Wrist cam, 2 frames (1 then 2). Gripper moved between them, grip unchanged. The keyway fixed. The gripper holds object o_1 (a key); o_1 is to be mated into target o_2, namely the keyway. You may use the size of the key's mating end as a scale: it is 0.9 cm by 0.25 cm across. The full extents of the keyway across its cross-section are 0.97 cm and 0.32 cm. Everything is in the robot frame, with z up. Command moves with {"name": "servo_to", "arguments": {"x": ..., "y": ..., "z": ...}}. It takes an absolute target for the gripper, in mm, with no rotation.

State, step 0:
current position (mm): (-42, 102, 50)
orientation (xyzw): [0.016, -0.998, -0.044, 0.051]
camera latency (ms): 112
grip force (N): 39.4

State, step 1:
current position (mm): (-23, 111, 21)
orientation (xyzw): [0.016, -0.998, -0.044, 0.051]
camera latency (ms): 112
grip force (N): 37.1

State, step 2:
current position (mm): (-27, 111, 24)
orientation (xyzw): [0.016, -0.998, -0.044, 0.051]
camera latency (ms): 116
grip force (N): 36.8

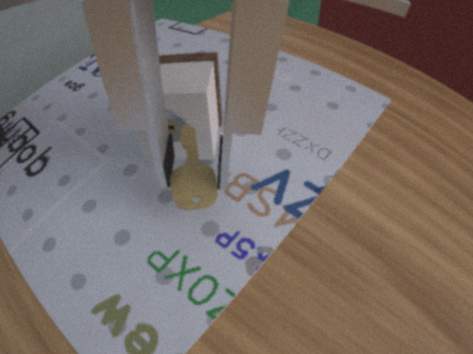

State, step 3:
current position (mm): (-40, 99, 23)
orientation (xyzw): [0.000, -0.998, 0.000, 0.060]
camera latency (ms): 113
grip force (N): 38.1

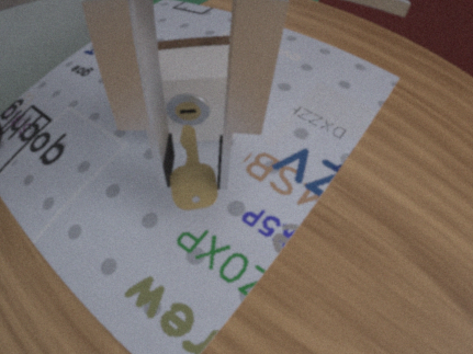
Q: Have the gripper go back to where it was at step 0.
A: {"name": "servo_to", "arguments": {"x": -42, "y": 102, "z": 50}}
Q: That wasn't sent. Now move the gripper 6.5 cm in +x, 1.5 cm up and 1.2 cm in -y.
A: {"name": "servo_to", "arguments": {"x": 25, "y": 87, "z": 38}}
